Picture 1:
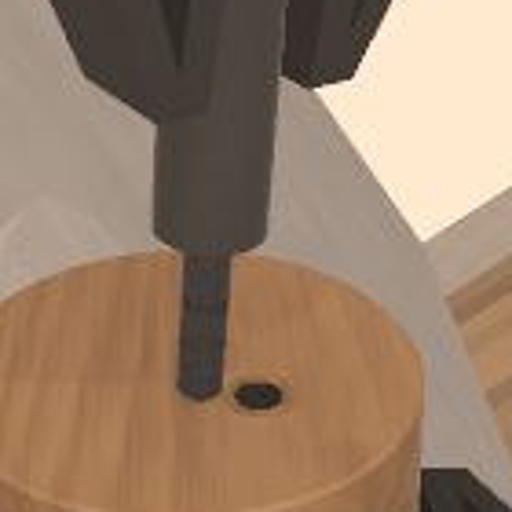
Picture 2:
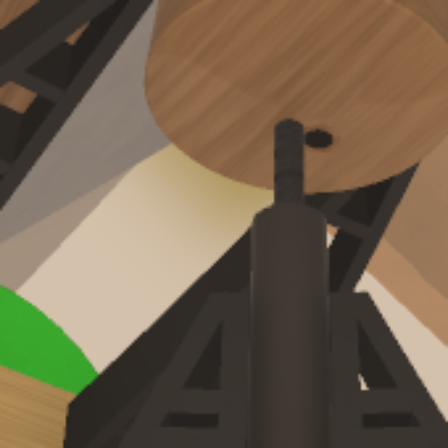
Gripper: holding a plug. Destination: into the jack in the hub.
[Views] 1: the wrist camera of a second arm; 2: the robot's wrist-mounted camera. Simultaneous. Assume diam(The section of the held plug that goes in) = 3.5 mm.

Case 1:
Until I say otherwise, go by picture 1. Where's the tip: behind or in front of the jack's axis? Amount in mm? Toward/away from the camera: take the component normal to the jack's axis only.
0 mm
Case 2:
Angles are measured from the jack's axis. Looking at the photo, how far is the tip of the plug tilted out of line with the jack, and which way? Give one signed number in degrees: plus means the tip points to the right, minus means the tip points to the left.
-4°
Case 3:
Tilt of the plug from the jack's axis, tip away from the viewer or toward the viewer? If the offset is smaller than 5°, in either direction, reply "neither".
neither
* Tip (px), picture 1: (199, 391)
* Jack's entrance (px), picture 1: (259, 395)
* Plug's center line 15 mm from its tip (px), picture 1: (210, 214)
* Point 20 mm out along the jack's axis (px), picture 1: (257, 151)
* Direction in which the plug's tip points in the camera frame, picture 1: [-0.04, 0.92, 0.39]
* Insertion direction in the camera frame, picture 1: [0.03, 0.93, 0.37]
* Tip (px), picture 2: (289, 125)
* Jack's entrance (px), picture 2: (318, 139)
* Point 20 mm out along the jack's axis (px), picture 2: (313, 276)
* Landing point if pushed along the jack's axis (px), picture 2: (289, 123)
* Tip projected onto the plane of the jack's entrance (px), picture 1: (199, 394)
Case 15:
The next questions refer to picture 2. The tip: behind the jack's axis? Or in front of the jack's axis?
In front
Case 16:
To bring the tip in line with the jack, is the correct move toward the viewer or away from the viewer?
Away
